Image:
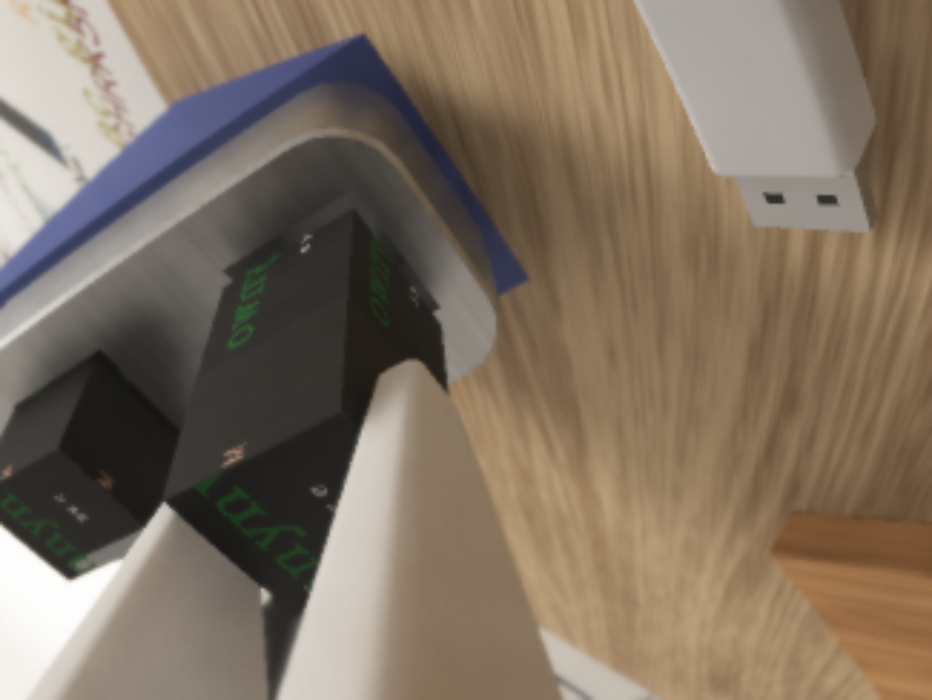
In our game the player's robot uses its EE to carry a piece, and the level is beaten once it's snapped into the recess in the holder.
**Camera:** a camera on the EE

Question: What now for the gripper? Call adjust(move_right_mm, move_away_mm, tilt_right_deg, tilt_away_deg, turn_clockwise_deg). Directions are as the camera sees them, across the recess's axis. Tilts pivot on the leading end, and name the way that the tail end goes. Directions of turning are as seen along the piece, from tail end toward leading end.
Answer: adjust(-0.3, 0.2, 0, 0, 0)
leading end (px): (333, 305)
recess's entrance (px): (332, 289)
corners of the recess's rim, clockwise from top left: (222, 270), (353, 189), (441, 308), (315, 376)
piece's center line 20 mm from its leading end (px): (325, 398)
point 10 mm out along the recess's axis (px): (328, 329)
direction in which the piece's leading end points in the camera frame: [0.00, -0.54, 0.84]
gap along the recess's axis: 4.5 mm
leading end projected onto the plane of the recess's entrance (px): (334, 288)
